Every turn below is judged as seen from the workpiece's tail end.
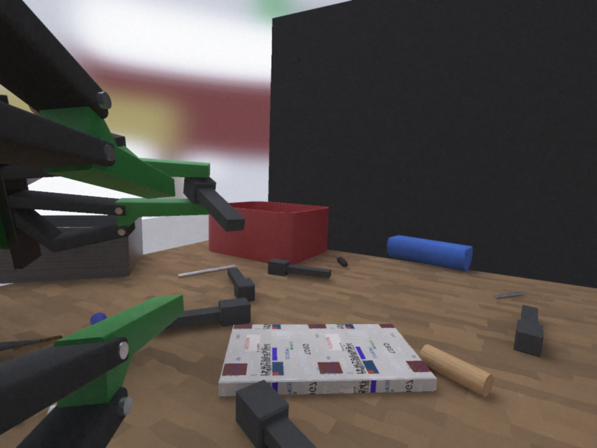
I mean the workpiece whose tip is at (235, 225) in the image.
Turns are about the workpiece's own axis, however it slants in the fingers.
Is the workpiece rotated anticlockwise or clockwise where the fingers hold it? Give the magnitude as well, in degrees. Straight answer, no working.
Anticlockwise, 5.0°
